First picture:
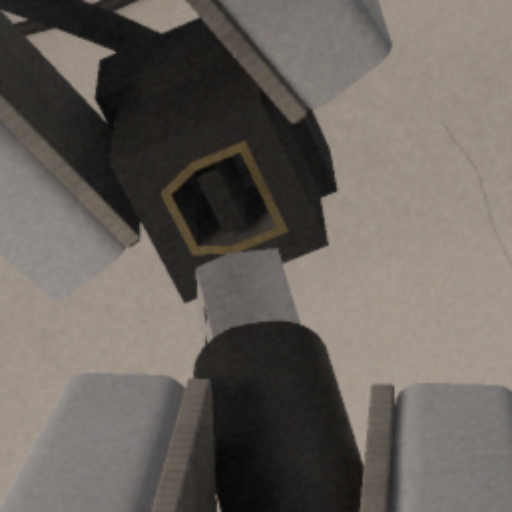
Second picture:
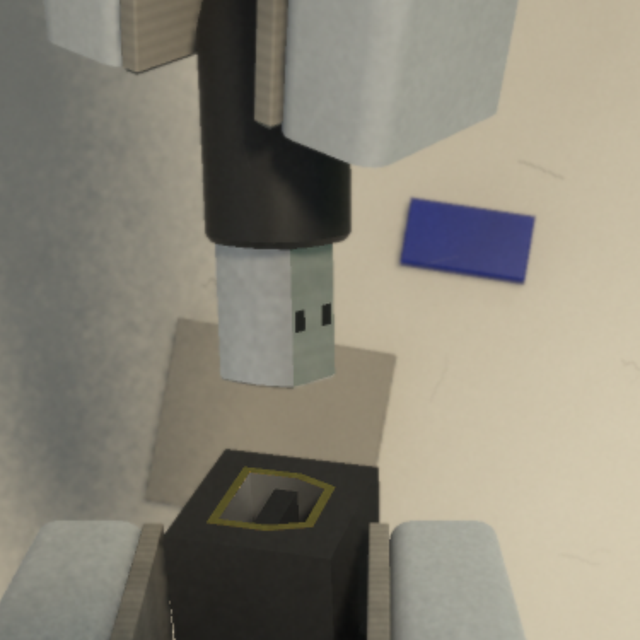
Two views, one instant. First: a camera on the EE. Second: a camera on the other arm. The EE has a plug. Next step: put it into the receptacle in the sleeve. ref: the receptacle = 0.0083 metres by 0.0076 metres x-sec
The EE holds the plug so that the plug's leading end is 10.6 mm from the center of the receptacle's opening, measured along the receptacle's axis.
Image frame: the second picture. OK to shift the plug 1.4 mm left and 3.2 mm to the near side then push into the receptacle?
No. Swing the plug's rear end 13.1° to the near side, pivoting on its leading end. Turn it 22.1° counterclockwise, as seen from its rear end. Then make that move, and slide it straight in.
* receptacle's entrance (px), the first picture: [221, 205]
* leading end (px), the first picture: [237, 286]
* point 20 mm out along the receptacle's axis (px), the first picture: [225, 302]
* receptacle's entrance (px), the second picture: [274, 500]
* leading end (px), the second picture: [282, 377]
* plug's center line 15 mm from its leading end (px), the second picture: [277, 203]
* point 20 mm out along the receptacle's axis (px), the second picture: [261, 292]
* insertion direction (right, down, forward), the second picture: [0.02, 0.83, 0.55]
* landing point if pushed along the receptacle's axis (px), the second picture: [288, 481]
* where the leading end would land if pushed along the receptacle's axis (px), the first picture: [234, 236]
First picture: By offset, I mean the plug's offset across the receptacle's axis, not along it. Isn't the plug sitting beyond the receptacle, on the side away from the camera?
Yes
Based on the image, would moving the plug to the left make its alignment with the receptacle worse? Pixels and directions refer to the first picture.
No
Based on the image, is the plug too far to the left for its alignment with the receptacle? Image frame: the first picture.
No
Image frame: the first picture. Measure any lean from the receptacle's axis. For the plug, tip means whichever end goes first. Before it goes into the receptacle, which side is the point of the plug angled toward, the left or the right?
It's angled toward the left.
